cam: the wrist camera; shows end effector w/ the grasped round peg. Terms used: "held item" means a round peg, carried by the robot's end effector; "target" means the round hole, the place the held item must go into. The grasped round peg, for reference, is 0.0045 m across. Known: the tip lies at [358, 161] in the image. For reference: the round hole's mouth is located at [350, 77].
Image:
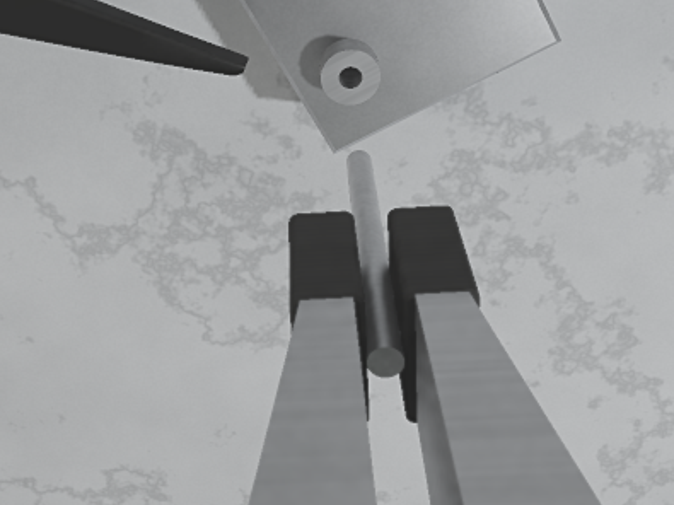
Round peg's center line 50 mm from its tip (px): [381, 330]
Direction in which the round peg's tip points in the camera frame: [0.04, -0.38, 0.92]
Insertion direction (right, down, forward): [0.02, -0.42, 0.91]
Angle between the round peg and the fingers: 3 deg
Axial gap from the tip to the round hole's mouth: 41.6 mm
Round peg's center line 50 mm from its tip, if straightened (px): [386, 345]
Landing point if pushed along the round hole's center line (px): [345, 71]
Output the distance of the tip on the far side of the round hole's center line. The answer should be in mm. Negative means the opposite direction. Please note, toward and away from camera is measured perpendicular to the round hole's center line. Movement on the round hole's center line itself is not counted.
-1.7
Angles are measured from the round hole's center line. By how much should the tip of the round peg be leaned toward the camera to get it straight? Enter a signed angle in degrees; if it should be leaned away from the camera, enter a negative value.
3°
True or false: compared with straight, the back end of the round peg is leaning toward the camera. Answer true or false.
true
